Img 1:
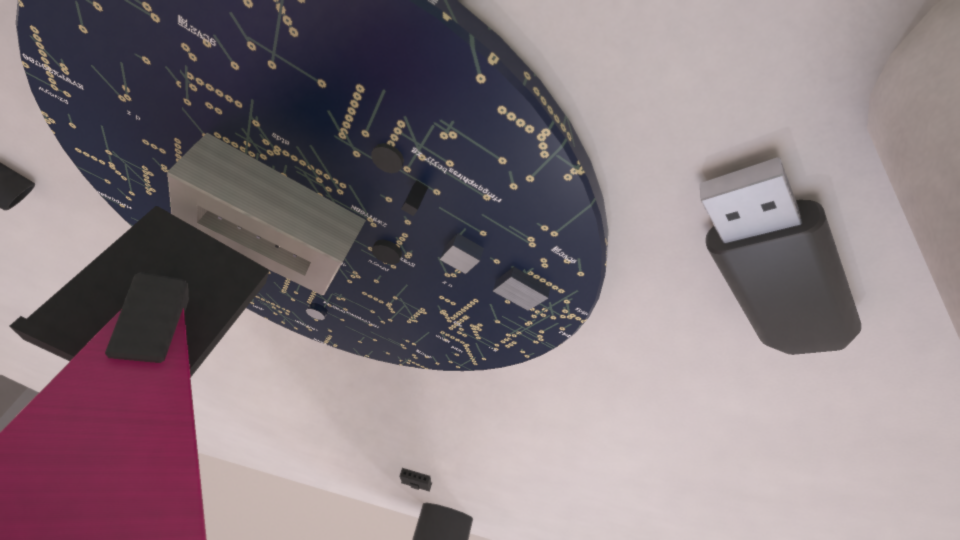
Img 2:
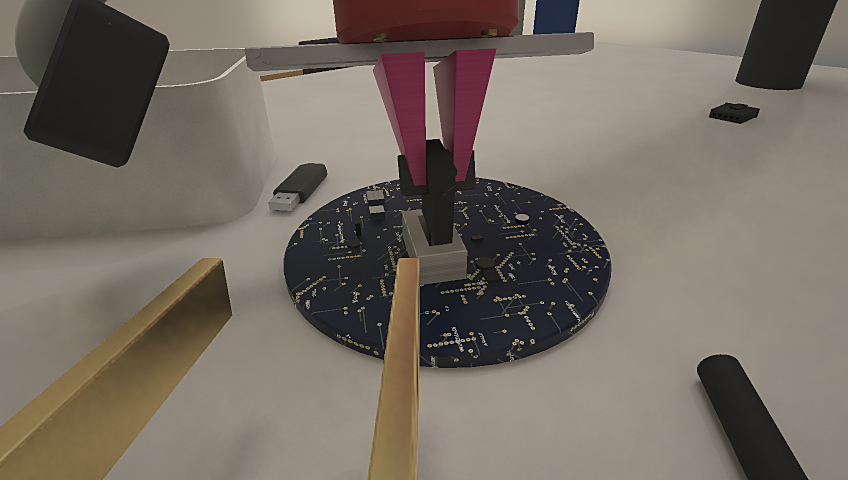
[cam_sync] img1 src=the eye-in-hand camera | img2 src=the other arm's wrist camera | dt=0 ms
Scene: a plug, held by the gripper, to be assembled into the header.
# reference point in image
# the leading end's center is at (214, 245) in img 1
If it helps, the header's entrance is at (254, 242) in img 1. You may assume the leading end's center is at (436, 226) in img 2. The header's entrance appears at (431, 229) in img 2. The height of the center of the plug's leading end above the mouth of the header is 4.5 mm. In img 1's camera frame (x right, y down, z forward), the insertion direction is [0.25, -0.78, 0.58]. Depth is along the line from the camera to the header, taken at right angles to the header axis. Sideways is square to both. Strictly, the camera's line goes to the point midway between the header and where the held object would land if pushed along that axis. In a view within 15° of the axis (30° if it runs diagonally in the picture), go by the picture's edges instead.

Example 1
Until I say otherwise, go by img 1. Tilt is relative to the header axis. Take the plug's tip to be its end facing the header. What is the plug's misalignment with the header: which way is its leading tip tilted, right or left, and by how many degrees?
Right, 4.3 degrees

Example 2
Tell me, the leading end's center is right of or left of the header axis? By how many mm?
left, 6 mm

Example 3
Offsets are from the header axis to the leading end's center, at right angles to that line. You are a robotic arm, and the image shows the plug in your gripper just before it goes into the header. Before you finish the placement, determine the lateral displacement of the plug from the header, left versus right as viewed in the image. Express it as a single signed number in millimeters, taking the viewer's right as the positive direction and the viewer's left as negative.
-6 mm
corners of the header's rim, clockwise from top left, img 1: (196, 204), (311, 262), (305, 275), (196, 222)
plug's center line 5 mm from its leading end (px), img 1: (198, 263)
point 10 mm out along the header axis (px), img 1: (227, 278)
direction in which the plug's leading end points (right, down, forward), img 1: [0.31, -0.74, 0.60]
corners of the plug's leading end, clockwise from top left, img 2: (421, 210), (437, 209), (452, 243), (434, 245)
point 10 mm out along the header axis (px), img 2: (431, 206)
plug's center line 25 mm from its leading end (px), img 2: (437, 166)
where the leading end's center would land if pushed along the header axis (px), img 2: (436, 236)
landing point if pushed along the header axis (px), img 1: (227, 230)
